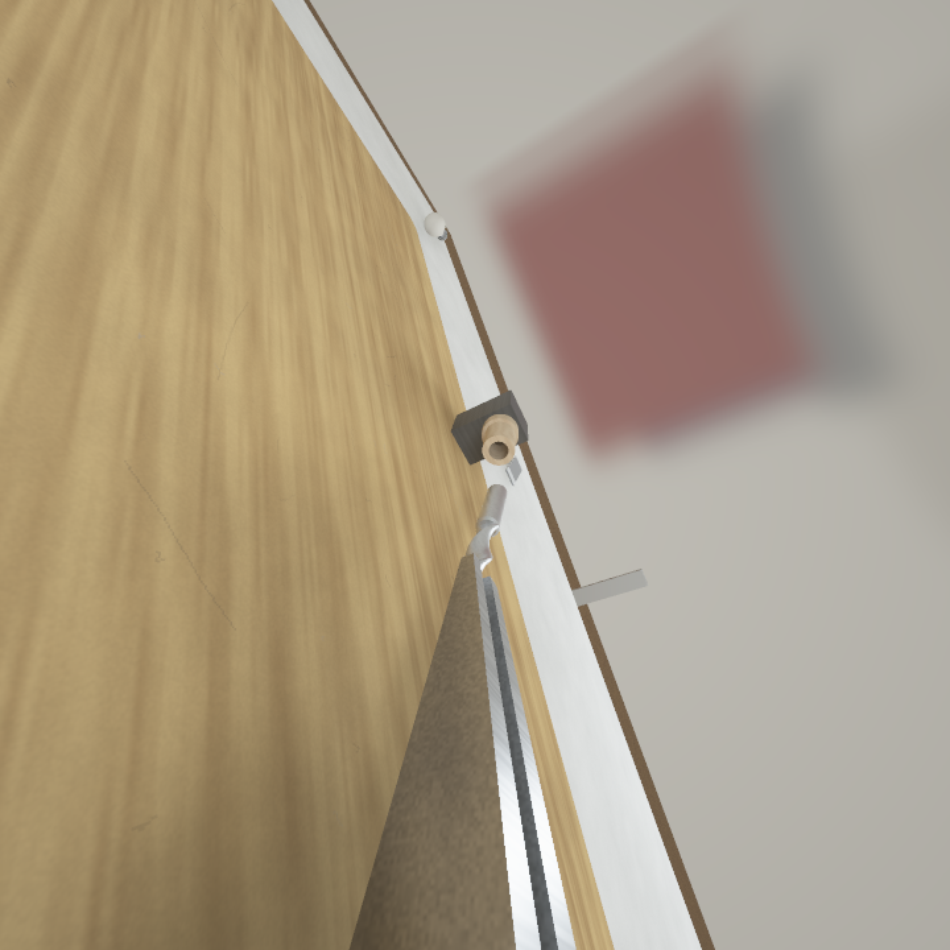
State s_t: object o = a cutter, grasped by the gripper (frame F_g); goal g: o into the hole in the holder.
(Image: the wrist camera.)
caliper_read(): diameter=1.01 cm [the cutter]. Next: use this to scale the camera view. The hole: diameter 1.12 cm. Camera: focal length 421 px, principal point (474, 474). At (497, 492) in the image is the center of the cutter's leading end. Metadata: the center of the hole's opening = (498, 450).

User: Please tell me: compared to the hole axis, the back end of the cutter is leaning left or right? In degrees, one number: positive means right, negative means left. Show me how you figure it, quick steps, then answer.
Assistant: Leading end at (497, 492)
50 mm back along its center line: (482, 544)
If it were straight, that would be at (492, 556)
The difference has a component of 10.8 px left
At about 2.58 px/mm, that's 10.8 / 2.58 = 4.2 mm
Its back end leans asin(4.2 / 50) = 5° that way, so its leading end points right
So: -5
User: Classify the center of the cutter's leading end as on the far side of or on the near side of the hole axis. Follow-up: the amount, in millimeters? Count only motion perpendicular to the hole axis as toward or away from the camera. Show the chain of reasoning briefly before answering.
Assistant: Leading end at (497, 492), hole at (498, 450)
Gap along the axis ≈ 33.7 mm
Pushed straight in, it lands at (499, 462)
Its miss has a component of 11.8 px to the far side
Scale that way ≈ 1.61 px/mm
Offset = 11.8 / 1.61 = 7.3 mm
So: 7.3 mm to the far side
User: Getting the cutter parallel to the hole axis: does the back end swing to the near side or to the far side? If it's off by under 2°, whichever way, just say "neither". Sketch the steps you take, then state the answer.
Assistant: Leading end at (497, 492)
50 mm back along its center line: (482, 544)
If it were straight, that would be at (492, 556)
The difference has a component of 11.1 px to the near side
At about 2.06 px/mm, that's 11.1 / 2.06 = 5.4 mm
Its back end leans asin(5.4 / 50) = 6° that way, so its leading end points to the far side
So: Far side
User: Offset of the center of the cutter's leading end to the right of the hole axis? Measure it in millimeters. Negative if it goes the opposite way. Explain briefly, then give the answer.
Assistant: Leading end at (497, 492), hole at (498, 450)
Gap along the axis ≈ 33.7 mm
Pushed straight in, it lands at (499, 462)
Its miss has a component of 2.1 px right
Scale that way ≈ 1.78 px/mm
Offset = 2.1 / 1.78 = 1.2 mm
So: 1.2
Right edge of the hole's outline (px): (508, 451)
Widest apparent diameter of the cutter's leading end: 16 px
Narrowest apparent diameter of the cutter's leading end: 15 px
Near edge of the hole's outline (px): (499, 441)
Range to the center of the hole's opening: 23.5 cm
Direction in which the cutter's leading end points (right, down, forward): [0.16, -0.36, 0.92]
